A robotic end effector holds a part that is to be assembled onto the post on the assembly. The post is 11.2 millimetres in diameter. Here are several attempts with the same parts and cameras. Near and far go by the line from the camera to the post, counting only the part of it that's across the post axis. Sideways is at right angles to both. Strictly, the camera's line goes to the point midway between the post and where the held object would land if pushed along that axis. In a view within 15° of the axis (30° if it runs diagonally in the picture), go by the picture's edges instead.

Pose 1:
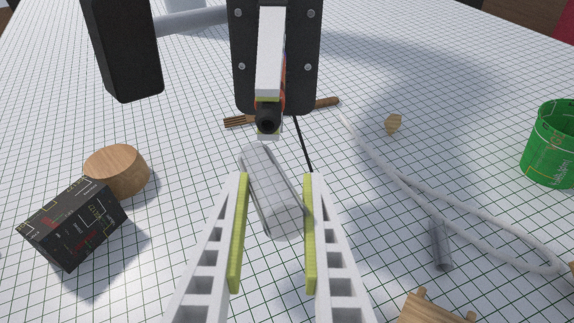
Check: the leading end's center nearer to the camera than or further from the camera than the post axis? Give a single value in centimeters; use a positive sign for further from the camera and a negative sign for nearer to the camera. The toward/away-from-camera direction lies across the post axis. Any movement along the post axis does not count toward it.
+0.68

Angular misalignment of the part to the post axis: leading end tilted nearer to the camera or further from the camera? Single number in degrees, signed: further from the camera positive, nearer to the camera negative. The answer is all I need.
+14
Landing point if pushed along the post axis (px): (257, 138)

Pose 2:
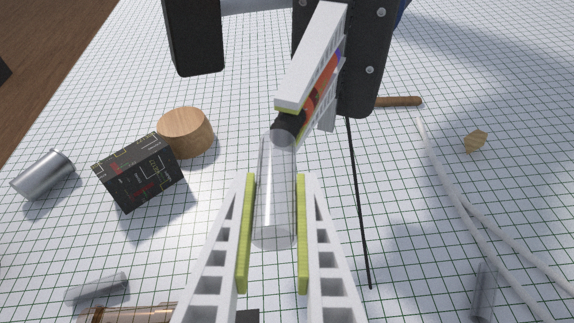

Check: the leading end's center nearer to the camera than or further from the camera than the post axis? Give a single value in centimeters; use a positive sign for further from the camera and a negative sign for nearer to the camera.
0.00
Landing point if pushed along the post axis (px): (279, 138)

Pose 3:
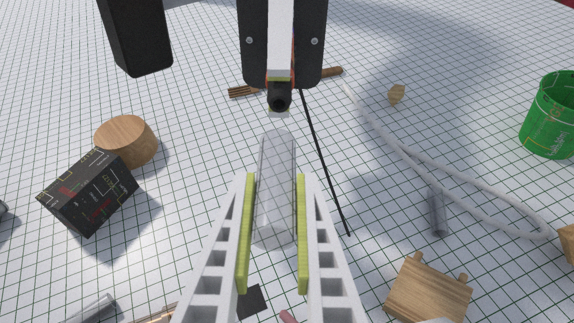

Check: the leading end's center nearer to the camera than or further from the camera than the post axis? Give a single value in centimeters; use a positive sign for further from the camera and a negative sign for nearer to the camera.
0.00

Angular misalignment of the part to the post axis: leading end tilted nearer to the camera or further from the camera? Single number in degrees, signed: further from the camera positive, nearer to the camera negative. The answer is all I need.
0
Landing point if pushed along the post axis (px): (279, 104)

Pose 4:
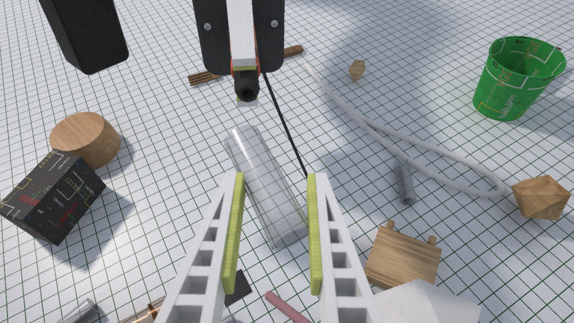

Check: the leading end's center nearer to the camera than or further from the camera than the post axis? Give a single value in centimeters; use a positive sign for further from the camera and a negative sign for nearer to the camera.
-0.22

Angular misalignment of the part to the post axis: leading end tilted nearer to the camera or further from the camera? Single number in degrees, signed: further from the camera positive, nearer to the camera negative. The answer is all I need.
-8
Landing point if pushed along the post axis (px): (239, 90)

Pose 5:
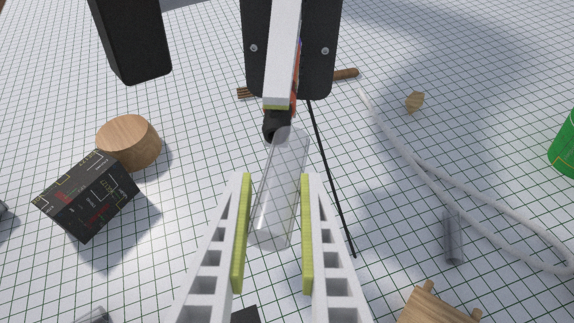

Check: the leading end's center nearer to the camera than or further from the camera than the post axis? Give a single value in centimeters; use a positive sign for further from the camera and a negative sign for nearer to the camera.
-0.07

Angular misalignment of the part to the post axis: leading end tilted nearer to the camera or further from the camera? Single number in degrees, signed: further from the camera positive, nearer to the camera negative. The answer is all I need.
-4
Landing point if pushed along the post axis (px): (292, 137)

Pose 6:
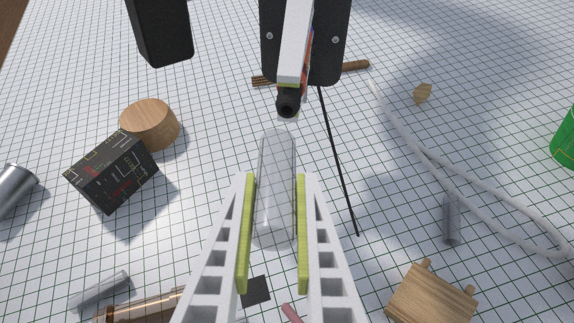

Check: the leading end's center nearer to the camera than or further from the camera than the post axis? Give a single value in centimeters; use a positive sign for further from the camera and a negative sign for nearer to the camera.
-0.31

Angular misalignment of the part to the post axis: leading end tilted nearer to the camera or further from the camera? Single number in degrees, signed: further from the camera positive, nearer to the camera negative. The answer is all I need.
+4
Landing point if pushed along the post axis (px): (284, 104)

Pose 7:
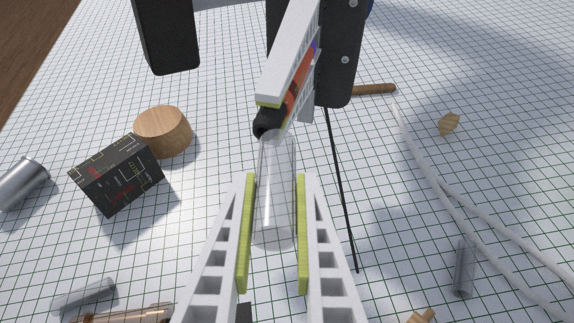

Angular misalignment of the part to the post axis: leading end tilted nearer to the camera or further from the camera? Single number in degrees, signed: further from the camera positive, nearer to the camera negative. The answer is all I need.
+5
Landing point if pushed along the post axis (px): (280, 136)

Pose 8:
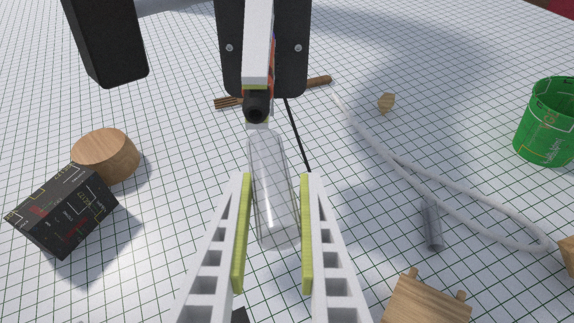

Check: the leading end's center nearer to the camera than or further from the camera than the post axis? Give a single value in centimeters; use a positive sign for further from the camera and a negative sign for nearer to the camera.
+0.48

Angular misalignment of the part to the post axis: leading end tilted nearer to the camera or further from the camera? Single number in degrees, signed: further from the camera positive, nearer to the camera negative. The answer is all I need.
-1
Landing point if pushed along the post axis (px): (264, 125)
